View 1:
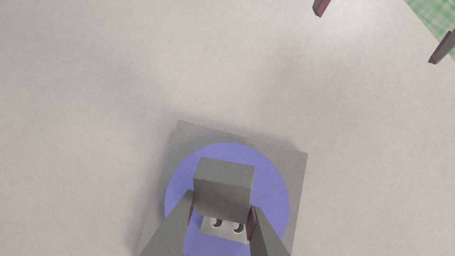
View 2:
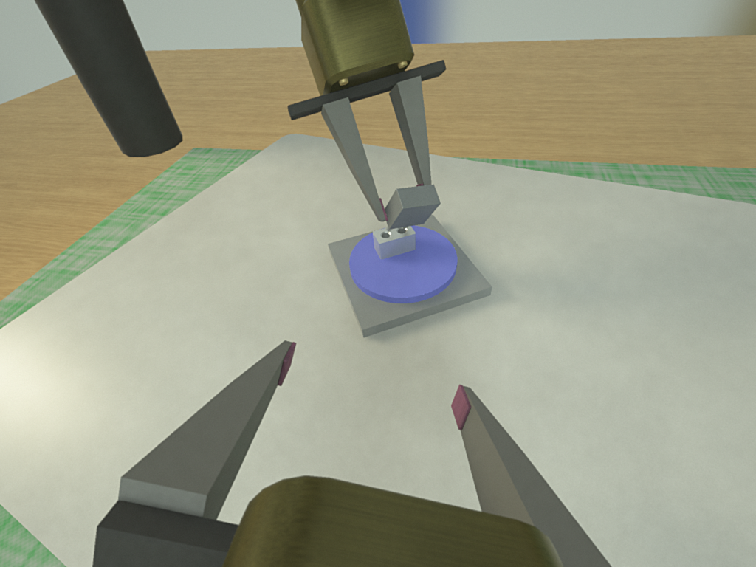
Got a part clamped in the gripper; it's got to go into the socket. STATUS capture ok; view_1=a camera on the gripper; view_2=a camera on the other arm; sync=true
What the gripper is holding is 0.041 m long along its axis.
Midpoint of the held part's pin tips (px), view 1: (223, 223)
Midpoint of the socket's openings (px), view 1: (227, 224)
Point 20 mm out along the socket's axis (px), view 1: (230, 225)
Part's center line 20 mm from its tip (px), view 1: (224, 200)
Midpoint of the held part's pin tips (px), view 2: (397, 227)
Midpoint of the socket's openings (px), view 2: (393, 232)
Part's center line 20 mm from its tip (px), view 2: (406, 213)
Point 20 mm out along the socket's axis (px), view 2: (392, 208)
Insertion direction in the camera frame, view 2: [0.07, 0.71, 0.70]
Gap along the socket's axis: 3.8 mm
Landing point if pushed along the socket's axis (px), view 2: (397, 231)
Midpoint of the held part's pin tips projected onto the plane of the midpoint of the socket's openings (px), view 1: (222, 222)
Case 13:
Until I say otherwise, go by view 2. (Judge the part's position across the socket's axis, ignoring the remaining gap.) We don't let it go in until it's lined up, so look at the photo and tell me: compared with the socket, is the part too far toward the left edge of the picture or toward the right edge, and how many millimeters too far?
Toward the right edge, 2.4 mm
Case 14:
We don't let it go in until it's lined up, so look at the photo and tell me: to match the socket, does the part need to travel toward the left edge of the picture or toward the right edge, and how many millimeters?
Toward the left edge, 2.4 mm
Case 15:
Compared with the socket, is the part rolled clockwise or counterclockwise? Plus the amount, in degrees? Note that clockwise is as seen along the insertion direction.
0 deg
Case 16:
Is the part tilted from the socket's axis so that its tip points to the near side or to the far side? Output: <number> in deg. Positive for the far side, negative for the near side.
27
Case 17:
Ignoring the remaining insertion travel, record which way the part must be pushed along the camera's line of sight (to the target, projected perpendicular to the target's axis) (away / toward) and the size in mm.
Toward, 0.9 mm
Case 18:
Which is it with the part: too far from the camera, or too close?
Too far from the camera, 0.9 mm.
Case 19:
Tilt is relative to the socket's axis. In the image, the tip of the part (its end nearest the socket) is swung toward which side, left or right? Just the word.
left
